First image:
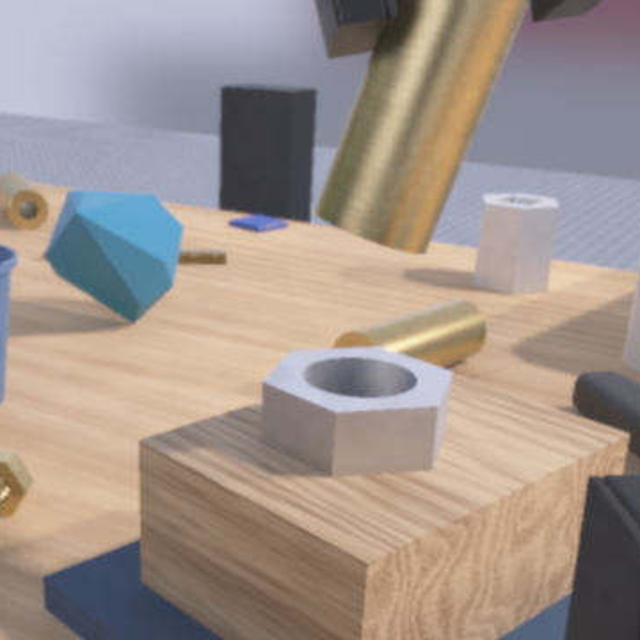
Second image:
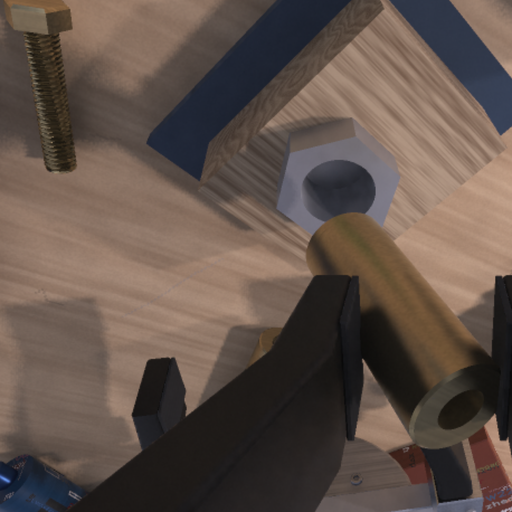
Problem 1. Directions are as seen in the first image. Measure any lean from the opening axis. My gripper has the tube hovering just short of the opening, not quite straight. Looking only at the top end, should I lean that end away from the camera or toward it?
Toward the camera.

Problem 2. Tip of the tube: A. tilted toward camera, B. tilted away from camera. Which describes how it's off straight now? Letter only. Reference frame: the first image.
A

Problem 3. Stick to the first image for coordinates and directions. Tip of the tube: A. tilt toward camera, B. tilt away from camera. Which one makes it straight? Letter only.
B

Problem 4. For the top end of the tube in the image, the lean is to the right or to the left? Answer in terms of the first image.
right

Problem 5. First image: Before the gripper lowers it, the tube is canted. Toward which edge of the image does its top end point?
Right
